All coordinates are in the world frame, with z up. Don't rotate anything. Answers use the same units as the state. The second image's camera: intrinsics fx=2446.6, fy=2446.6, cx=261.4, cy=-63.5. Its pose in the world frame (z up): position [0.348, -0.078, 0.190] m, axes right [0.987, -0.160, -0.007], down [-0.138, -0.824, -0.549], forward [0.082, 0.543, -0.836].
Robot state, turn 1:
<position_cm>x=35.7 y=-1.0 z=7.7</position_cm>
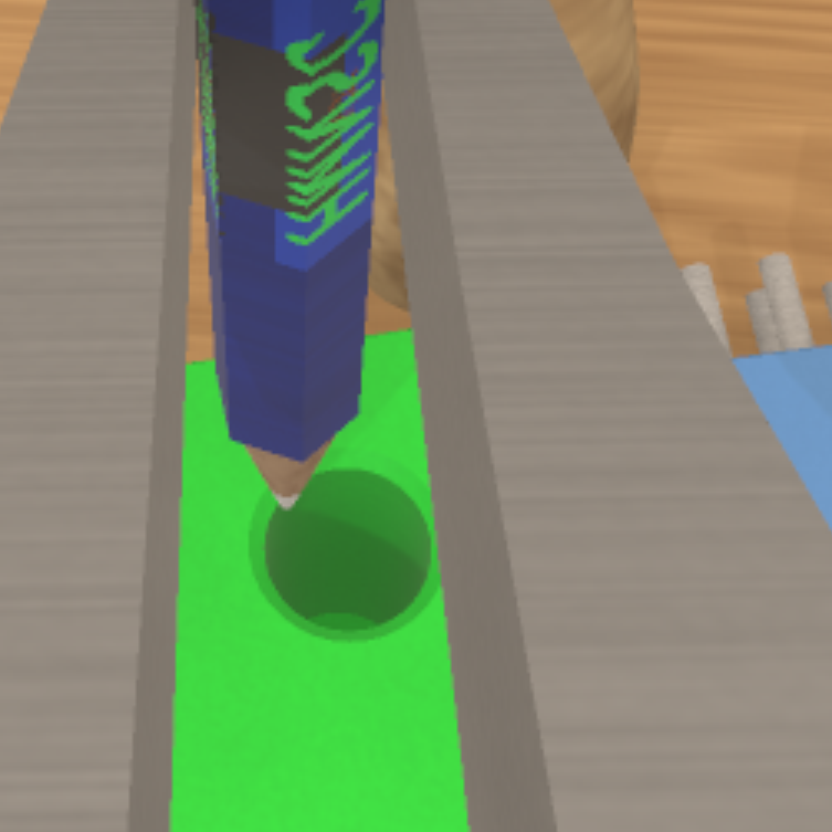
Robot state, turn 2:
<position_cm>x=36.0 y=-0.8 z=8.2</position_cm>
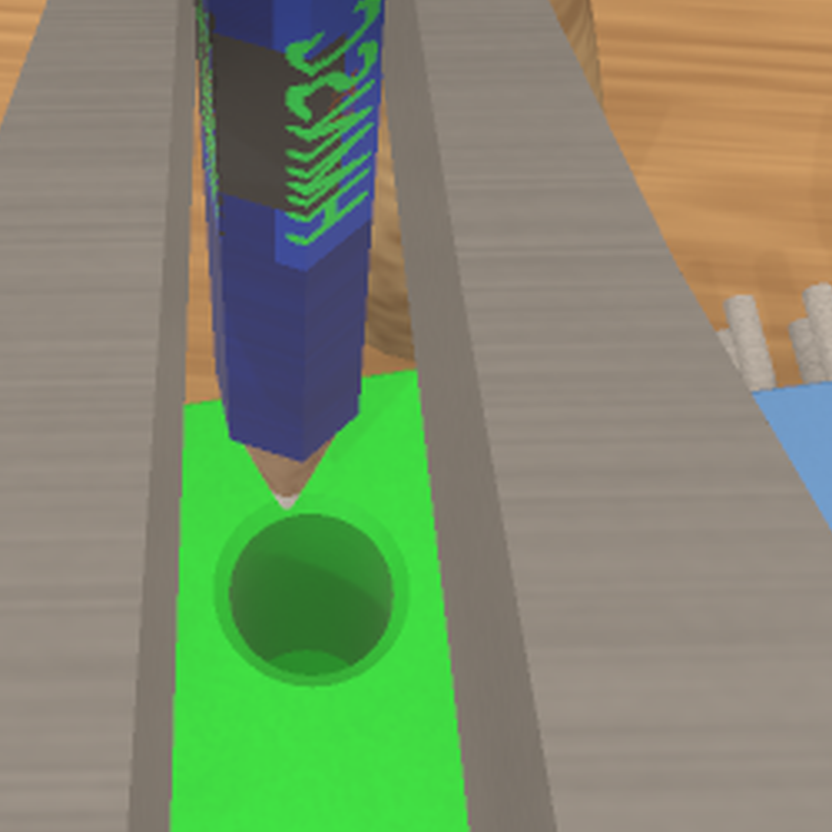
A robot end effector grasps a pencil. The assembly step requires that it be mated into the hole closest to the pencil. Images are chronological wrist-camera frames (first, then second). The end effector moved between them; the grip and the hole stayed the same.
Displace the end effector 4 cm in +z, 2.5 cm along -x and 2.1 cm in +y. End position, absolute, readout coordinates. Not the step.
x=33.5 y=1.3 z=12.2
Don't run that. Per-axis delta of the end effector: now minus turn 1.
x=0.3 y=0.2 z=0.5
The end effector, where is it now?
x=36.0 y=-0.8 z=8.2
